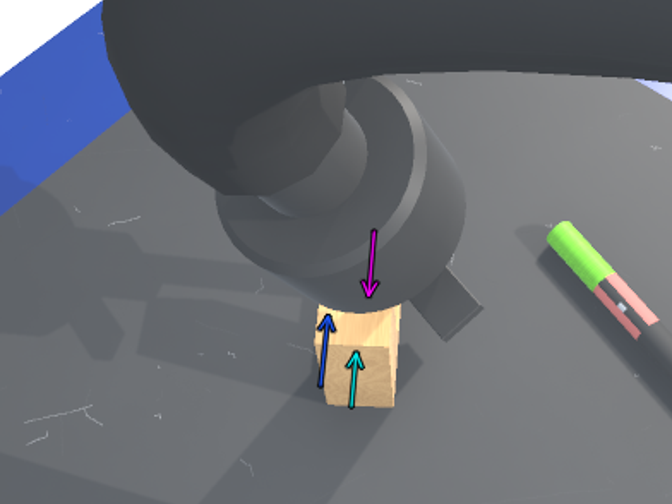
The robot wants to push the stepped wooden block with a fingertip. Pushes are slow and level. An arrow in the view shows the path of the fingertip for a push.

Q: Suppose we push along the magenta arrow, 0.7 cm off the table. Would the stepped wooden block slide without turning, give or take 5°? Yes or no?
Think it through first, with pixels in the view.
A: The push goes from (374, 231) to (368, 295).
In the view, it goes mostly down.
The center of mass is at (361, 336). Projected to the push's height, it's at (363, 355).
The push's line passes through the center of mass.
Pushing down, through the center of mass, slides it with almost no turn.
Answer: Yes
